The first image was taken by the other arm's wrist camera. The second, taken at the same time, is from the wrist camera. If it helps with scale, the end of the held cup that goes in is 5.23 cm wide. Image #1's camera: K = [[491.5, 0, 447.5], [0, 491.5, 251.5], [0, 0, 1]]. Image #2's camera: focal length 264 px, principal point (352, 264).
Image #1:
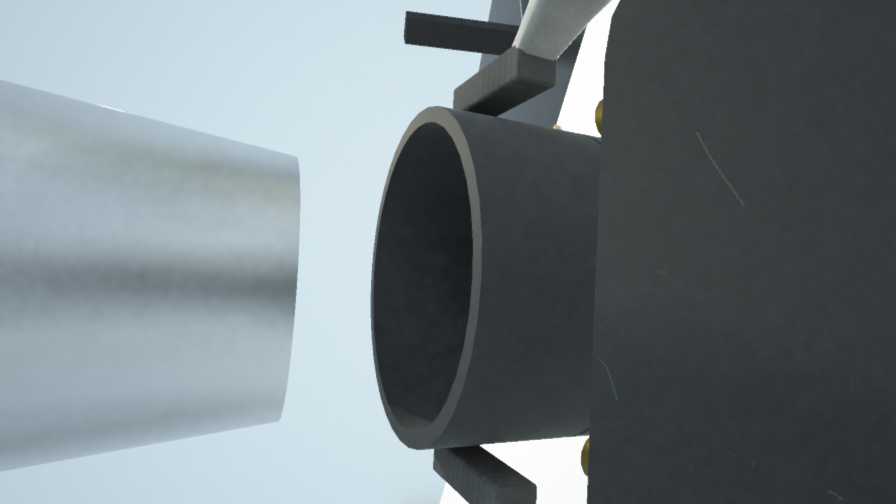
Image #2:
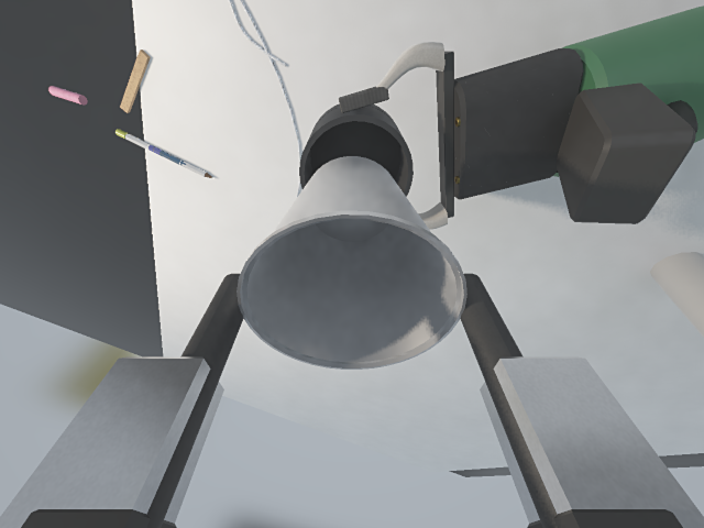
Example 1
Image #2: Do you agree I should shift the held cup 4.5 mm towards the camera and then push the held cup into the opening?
Yes. It's already straight, so go ahead.
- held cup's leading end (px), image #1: (284, 285)
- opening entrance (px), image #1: (409, 274)
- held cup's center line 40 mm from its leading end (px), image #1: (41, 275)
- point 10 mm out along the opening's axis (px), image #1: (363, 271)
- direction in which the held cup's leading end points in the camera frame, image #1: [0.93, 0.07, 0.37]
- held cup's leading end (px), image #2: (351, 204)
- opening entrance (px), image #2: (356, 178)
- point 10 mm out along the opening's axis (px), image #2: (356, 185)
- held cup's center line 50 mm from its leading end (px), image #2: (351, 260)
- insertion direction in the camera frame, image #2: [0.00, -0.64, 0.77]
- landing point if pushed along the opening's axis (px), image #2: (351, 185)
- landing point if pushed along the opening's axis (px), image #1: (403, 290)
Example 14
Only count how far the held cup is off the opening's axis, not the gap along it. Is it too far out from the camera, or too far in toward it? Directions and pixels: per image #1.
Too far out from the camera, 3.7 mm.
